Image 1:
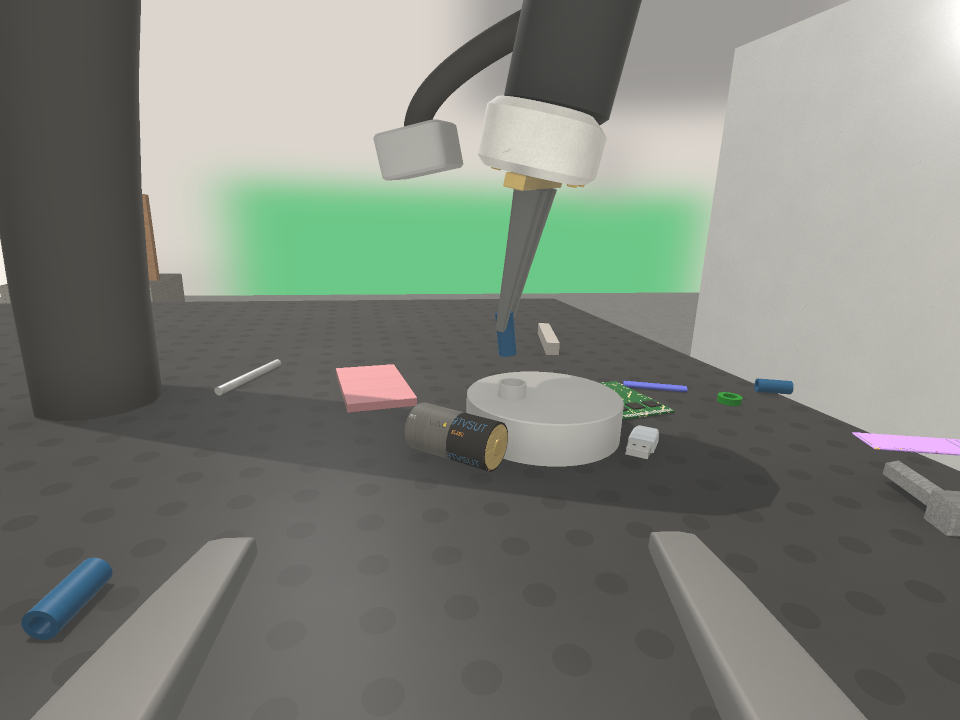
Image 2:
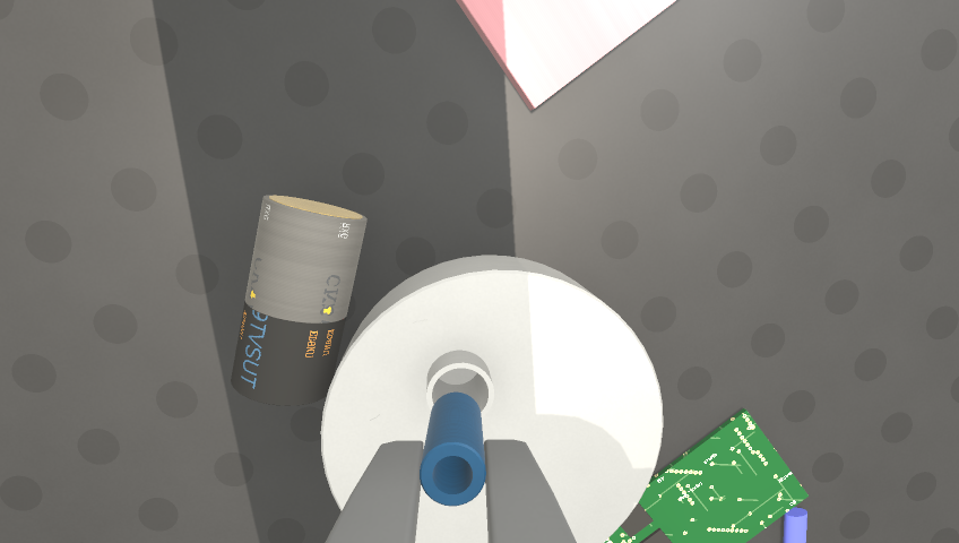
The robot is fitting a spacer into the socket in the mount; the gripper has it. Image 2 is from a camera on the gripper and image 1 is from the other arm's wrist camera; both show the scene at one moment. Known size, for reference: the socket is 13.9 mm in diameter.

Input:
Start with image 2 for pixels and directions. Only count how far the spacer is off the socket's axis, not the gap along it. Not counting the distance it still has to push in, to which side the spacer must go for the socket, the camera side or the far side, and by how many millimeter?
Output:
To the far side, 3.5 mm.
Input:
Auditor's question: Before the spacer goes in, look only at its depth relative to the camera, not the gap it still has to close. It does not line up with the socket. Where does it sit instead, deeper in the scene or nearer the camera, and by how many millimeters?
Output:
Nearer the camera, 3.5 mm
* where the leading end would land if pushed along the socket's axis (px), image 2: (452, 382)
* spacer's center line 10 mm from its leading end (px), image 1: (506, 337)
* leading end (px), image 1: (507, 354)
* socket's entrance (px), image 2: (460, 394)
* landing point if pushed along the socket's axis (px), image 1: (506, 382)
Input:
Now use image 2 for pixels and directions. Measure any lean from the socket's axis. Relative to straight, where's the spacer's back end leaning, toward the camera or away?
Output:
It's leaning toward the camera.
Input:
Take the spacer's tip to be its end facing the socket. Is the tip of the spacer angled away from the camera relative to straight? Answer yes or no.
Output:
yes
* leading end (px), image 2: (455, 416)
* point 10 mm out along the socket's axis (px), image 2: (463, 414)
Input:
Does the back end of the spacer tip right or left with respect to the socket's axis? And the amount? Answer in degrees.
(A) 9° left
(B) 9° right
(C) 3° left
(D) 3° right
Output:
C
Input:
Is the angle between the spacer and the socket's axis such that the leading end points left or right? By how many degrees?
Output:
right, 3°
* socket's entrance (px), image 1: (512, 382)
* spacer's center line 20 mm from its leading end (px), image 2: (453, 461)
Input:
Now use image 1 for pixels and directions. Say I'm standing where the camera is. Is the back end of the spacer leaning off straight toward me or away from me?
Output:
Toward
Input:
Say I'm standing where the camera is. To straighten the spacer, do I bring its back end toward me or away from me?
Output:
Away
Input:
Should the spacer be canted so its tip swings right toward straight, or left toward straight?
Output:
Left
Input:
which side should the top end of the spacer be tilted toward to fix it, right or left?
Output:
right
